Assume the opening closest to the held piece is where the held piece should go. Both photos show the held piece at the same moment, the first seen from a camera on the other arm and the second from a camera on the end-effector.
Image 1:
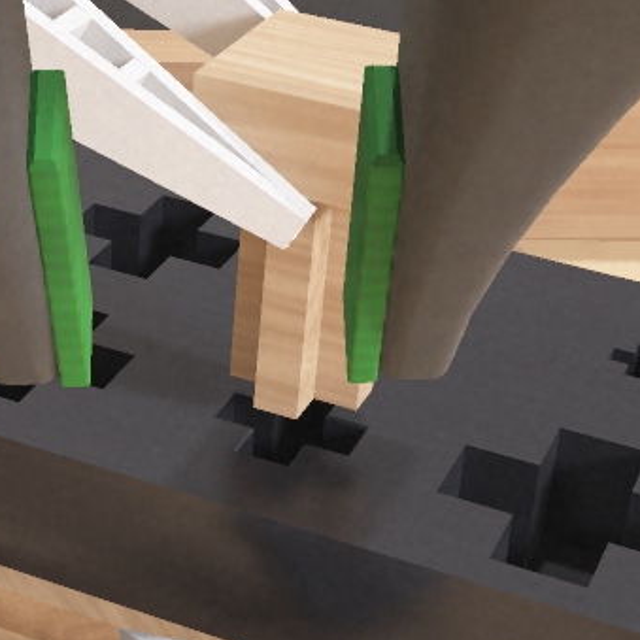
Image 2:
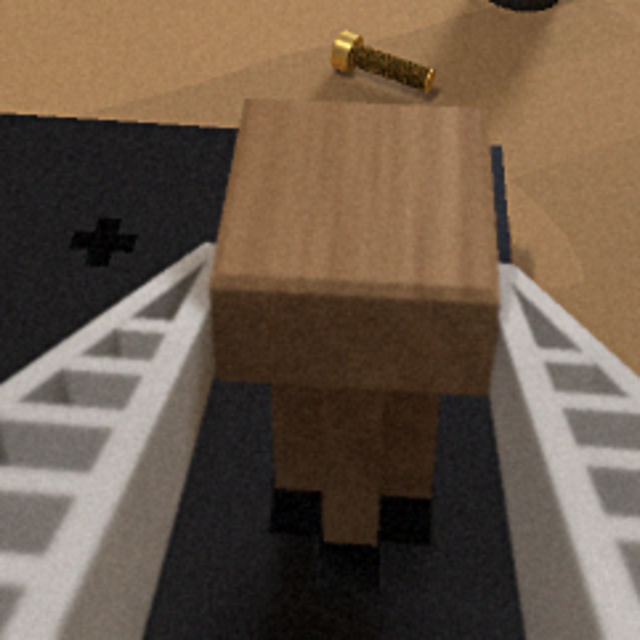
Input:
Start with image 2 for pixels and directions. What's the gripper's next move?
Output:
Move the held piece 1 mm towards the camera. Then guide it straight in.

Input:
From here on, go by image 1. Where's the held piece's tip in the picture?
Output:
[300, 382]

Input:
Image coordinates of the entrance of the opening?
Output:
[289, 421]

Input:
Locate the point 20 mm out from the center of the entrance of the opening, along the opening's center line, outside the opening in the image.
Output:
[299, 304]

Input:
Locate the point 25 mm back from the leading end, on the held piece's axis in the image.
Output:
[315, 229]

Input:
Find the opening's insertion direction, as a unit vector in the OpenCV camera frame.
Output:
[-0.05, 0.87, 0.49]

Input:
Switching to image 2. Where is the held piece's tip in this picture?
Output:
[354, 469]

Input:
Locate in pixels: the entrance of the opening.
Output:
[351, 509]

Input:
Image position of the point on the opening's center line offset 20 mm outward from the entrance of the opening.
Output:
[357, 417]

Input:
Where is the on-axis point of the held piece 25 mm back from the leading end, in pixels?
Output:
[356, 345]

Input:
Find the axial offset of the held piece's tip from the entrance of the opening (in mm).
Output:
7

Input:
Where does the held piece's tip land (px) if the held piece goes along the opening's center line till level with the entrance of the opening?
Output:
[352, 500]

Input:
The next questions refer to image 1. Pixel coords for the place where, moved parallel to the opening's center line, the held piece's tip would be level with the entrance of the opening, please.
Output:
[297, 423]

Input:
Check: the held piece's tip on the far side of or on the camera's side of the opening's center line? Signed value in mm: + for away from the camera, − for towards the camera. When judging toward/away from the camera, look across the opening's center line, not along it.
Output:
0

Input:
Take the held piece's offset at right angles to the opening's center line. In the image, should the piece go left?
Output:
Yes

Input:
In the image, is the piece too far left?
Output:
No
